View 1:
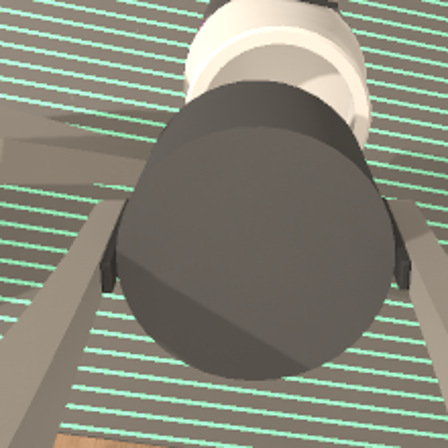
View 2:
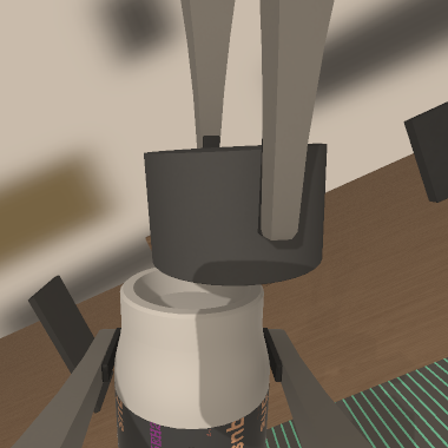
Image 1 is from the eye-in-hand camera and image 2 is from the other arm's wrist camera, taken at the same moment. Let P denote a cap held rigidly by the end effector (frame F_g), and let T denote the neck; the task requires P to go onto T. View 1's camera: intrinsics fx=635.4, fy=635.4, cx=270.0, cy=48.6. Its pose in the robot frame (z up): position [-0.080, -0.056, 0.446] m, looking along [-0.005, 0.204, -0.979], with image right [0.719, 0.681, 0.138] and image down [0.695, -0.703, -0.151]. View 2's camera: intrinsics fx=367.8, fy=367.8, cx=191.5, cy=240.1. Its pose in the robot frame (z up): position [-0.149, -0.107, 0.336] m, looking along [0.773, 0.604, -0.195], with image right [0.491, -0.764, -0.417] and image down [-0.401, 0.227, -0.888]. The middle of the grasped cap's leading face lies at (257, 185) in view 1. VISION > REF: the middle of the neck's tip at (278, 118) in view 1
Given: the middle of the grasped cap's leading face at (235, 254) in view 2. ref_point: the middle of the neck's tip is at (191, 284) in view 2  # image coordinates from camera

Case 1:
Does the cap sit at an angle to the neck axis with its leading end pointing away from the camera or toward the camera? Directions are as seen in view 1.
away

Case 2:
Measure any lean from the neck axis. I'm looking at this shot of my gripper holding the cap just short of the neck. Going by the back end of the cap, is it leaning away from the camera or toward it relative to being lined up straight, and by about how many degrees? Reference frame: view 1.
Toward the camera, 3°
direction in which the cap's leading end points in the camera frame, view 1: [-0.01, -0.21, 0.98]

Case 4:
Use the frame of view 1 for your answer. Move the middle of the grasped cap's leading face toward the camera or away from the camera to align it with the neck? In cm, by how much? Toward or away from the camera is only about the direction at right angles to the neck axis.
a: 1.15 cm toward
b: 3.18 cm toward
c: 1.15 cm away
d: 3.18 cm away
a

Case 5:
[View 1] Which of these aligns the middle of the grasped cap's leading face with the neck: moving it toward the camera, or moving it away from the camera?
toward
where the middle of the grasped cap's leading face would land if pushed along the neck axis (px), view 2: (234, 286)
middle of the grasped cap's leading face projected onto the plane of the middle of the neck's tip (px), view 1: (257, 165)
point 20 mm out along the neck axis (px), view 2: (191, 219)
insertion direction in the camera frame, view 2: [0.00, 0.97, 0.25]
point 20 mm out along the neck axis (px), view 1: (281, 155)
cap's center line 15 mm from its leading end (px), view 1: (256, 218)

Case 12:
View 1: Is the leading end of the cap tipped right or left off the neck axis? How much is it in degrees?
0 deg
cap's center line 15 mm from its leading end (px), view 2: (233, 203)

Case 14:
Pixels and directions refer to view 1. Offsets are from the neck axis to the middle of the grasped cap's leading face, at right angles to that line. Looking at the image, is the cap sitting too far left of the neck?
Yes

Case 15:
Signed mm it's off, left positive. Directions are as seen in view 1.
5.1 mm

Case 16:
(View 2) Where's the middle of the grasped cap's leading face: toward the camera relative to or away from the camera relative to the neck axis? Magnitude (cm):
toward, 0.13 cm
